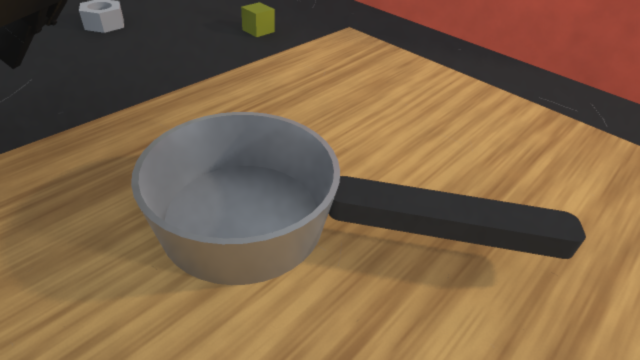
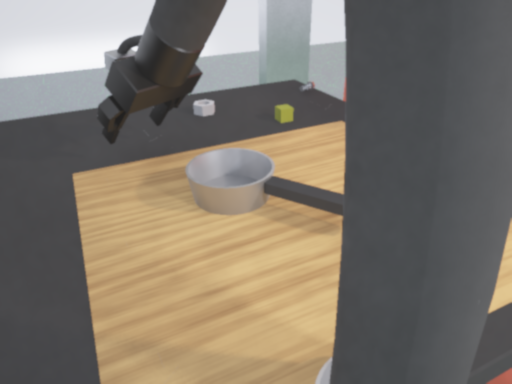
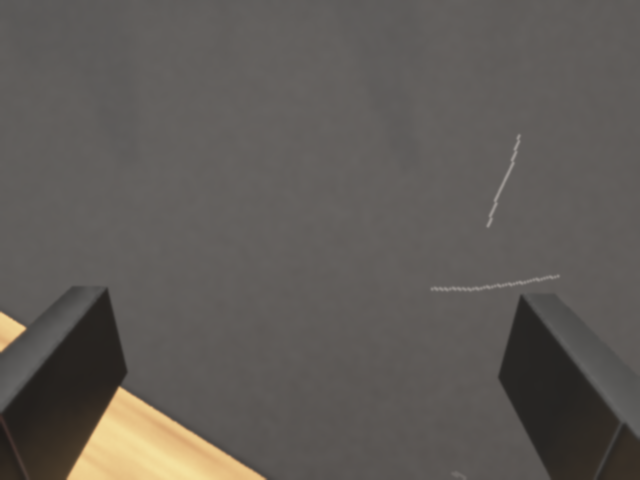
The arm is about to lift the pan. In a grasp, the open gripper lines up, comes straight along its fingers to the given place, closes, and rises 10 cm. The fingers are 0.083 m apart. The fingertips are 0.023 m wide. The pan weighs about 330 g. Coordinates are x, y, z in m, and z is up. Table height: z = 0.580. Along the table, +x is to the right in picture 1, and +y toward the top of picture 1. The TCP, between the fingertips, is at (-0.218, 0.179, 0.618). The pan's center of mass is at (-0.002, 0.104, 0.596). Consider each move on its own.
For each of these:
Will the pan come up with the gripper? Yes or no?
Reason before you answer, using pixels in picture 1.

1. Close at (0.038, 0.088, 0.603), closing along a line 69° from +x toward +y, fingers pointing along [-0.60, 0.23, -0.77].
Open fingertips: (303, 273) and (354, 172)
Their height above the table: 0.023 m
Way in: clear.
The fingers overlap it by 0.028 m from their tips.
Width at the pads: 0.021 m
Once gripped, the pads press on it head-on.
Weight: about 330 g
Center of mass: (263, 202)
The pads can hold that.
Answer: Yes

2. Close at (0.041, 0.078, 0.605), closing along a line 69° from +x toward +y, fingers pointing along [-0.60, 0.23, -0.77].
Open fingertips: (308, 288) and (360, 181)
Their height above the table: 0.025 m
Way in: clear.
The fingers overlap it by 0.025 m from their tips.
Width at the pads: 0.021 m
Once gripped, the pads press on it head-on.
Weight: about 330 g
Center of mass: (263, 202)
The pads can hold that.
Answer: Yes
